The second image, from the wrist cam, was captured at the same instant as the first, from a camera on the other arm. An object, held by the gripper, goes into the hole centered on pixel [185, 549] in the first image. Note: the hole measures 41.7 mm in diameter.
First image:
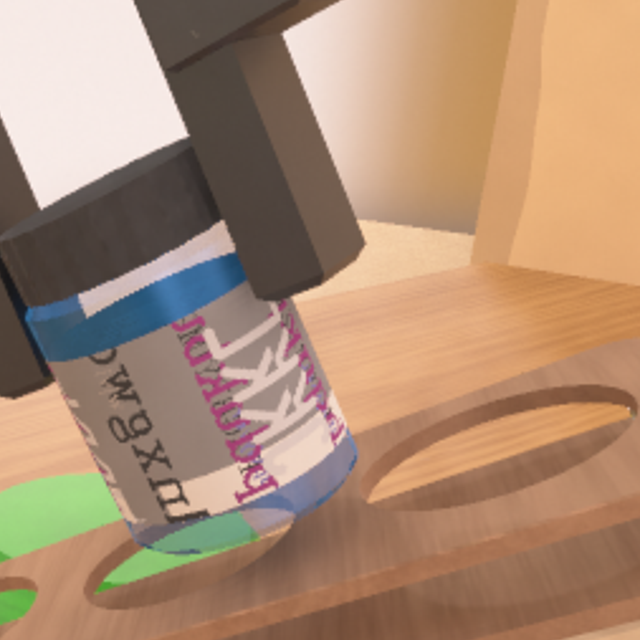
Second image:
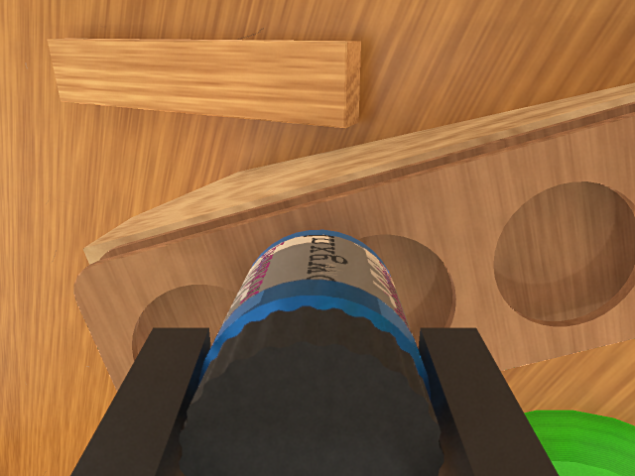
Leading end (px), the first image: [243, 500]
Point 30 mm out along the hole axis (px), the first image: [115, 411]
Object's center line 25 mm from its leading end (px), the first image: [185, 373]
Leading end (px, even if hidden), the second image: [319, 301]
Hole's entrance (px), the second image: [381, 305]
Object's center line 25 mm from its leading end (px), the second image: [316, 346]
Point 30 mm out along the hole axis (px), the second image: [400, 360]
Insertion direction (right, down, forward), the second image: [0.00, -0.28, 0.96]
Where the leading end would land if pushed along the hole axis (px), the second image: [318, 288]
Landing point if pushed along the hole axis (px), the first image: [265, 543]
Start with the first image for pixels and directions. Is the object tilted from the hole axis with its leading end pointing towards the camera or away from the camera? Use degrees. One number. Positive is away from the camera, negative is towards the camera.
2
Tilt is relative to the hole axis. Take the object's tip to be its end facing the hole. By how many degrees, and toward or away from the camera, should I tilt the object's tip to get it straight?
2 degrees, toward the camera.
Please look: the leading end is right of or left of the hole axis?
Right
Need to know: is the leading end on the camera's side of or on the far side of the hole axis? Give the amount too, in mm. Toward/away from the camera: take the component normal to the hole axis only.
13.3 mm to the camera's side
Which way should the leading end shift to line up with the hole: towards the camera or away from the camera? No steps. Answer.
Away
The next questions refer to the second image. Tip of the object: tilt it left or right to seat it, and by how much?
Left by 2°
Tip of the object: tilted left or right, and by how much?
Right by 2°
